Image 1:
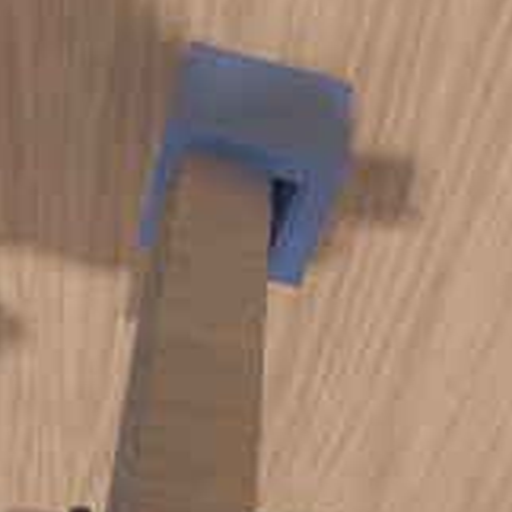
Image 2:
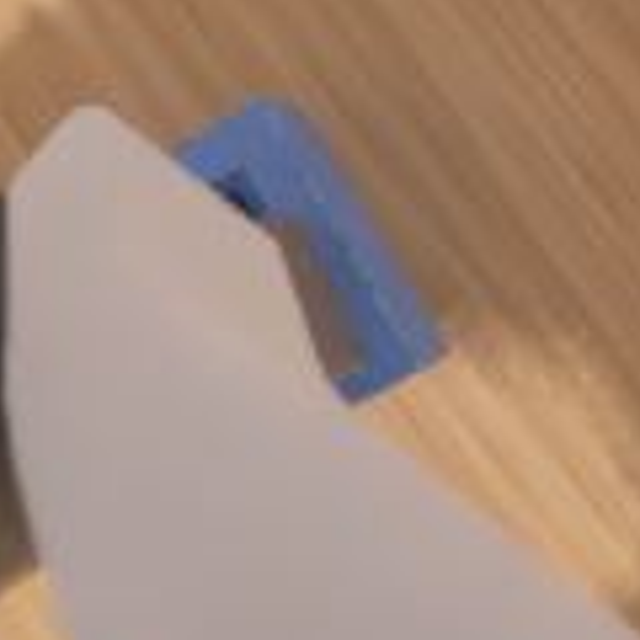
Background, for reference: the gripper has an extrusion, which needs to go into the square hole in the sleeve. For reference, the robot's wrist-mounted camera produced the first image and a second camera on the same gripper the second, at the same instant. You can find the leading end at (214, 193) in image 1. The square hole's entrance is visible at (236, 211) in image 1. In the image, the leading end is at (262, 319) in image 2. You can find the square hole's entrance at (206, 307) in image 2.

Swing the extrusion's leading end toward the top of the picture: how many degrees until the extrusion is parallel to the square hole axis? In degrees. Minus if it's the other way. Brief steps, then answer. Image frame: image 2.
Leading end at (262, 319)
10 mm back along its center line: (233, 330)
If it were straight, that would be at (238, 324)
The difference has a component of 6.4 px toward the bottom of the picture
At about 11.79 px/mm, that's 6.4 / 11.79 = 0.5 mm
Its rear end leans asin(0.5 / 10) = 3° that way, so its leading end points toward the top of the picture
So: -3
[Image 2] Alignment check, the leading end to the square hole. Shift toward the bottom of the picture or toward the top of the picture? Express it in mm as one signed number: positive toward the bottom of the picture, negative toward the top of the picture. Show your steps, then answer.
Leading end at (262, 319), square hole at (206, 307)
Gap along the axis ≈ 0.8 mm
Pushed straight in, it lands at (264, 318)
Its miss has a component of 9.9 px toward the bottom of the picture
Scale that way ≈ 11.02 px/mm
Offset = 9.9 / 11.02 = 0.9 mm
So: -0.9
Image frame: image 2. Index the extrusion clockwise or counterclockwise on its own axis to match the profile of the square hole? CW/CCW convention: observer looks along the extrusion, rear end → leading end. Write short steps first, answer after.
Across its leading end, its midline runs from (226, 243) to (299, 395)
Matched to the square hole, that would run from (220, 247) to (305, 392)
So it's rolled about 5° clockwise
So: Counterclockwise
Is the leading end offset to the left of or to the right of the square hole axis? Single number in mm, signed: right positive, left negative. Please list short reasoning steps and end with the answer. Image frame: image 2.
Leading end at (262, 319), square hole at (206, 307)
Gap along the axis ≈ 0.8 mm
Pushed straight in, it lands at (264, 318)
Its miss has a component of 58.2 px right
Scale that way ≈ 10.87 px/mm
Offset = 58.2 / 10.87 = 5.4 mm
So: 5.4
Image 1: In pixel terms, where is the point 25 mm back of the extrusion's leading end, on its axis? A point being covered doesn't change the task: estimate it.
(200, 312)
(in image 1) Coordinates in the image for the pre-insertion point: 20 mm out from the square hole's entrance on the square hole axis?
(218, 304)
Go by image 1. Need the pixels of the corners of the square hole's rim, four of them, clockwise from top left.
(197, 162), (297, 189), (272, 257), (178, 232)
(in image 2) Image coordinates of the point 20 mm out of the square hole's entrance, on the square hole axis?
(148, 317)
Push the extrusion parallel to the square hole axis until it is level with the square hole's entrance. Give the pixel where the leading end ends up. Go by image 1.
(215, 189)
